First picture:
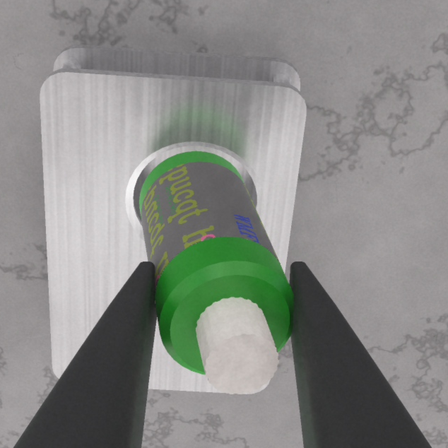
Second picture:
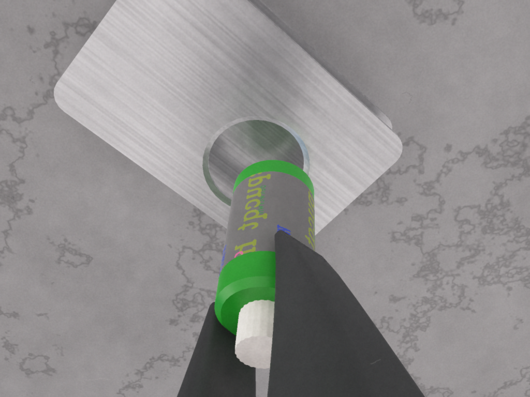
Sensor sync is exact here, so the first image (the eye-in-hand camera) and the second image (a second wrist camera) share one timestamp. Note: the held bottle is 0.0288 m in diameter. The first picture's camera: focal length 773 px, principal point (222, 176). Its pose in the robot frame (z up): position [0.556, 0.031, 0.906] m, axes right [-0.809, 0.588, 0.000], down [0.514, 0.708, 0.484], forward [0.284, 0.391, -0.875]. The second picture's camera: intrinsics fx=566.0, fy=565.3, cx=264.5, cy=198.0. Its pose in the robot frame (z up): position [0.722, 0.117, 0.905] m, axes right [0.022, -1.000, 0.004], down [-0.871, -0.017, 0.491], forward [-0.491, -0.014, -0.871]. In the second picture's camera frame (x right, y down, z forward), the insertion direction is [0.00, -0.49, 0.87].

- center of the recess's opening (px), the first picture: (194, 203)
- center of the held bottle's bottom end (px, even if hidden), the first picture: (192, 196)
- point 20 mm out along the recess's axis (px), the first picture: (192, 243)
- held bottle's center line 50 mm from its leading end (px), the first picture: (223, 303)
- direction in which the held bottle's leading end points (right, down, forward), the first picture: [-0.17, -0.43, 0.89]
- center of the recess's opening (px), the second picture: (256, 166)
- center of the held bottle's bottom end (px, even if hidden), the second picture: (274, 189)
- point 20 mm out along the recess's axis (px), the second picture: (255, 192)
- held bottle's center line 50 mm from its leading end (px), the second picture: (266, 295)
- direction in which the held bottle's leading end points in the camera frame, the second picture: [0.06, -0.63, 0.78]
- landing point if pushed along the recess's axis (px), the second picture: (273, 177)
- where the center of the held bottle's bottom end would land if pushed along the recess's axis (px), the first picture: (193, 179)
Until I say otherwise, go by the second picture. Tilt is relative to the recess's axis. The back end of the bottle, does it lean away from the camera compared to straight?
Yes
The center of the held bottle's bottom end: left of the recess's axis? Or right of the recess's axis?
right
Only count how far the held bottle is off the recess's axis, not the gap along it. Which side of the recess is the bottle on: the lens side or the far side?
the far side
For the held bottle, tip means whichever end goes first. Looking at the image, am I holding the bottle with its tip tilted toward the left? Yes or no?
No
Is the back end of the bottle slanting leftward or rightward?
It slants leftward.
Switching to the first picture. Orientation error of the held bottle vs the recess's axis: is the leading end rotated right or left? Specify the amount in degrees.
left, 10 degrees
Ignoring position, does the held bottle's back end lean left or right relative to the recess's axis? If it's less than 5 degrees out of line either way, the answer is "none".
right
